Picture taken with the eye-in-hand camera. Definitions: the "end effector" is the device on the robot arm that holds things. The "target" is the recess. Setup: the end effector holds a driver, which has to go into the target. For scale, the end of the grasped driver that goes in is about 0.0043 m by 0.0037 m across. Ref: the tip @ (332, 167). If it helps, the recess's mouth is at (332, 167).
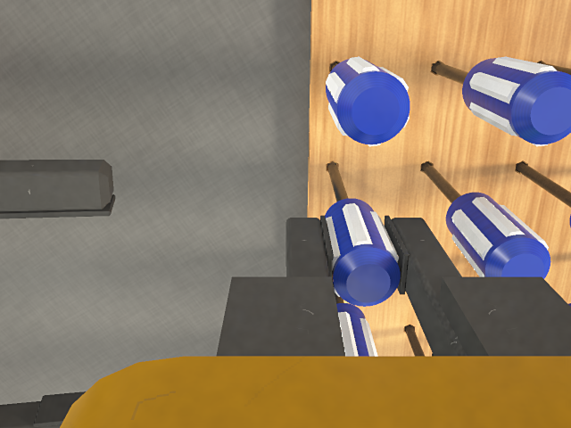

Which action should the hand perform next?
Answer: It's lined up and straight, so guide it straight in.
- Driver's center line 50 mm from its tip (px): (345, 210)
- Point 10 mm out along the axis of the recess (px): (334, 174)
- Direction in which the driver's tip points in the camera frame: [0.00, -0.37, 0.93]
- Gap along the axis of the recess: 1 mm
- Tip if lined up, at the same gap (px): (332, 167)
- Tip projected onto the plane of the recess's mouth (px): (332, 167)
